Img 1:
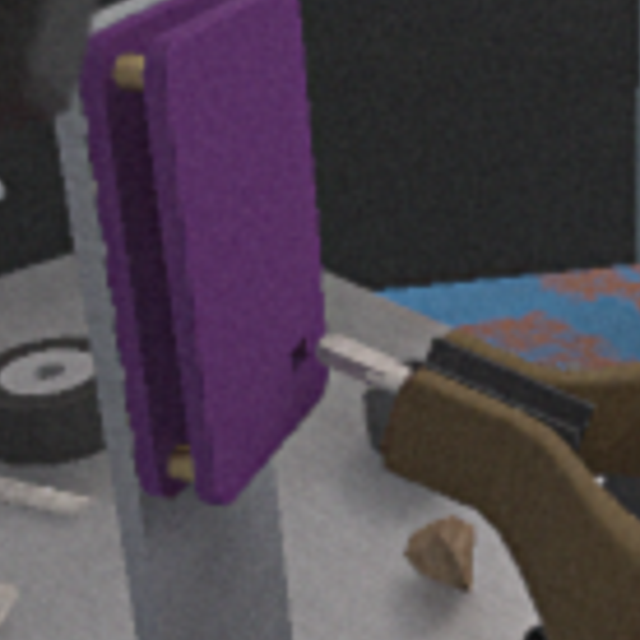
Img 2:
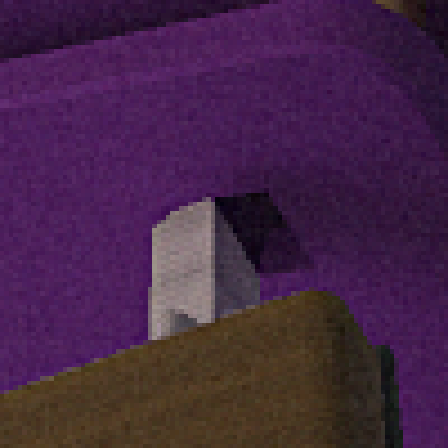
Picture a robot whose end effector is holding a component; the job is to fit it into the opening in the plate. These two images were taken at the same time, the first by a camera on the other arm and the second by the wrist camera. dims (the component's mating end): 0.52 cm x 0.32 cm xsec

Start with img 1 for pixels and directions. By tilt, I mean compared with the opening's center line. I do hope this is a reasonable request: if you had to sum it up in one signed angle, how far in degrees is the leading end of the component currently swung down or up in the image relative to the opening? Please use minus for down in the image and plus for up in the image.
+17°
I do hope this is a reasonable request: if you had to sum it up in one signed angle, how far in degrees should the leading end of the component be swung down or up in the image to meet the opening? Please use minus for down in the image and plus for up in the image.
-17°
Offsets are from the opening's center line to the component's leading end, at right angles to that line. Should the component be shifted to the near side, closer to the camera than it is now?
Yes
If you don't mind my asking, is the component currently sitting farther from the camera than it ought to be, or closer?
farther
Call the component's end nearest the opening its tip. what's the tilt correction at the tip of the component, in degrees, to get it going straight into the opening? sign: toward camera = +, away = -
-9°
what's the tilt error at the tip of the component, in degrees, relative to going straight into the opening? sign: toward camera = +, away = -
+9°
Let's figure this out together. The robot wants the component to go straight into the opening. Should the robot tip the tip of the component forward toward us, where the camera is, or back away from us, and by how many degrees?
Back away from us, 9 degrees.
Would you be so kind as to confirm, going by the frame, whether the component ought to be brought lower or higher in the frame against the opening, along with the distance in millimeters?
Lower, 2.1 mm
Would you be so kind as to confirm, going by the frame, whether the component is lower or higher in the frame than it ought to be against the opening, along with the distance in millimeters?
Higher, 2.1 mm
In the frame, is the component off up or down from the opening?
up
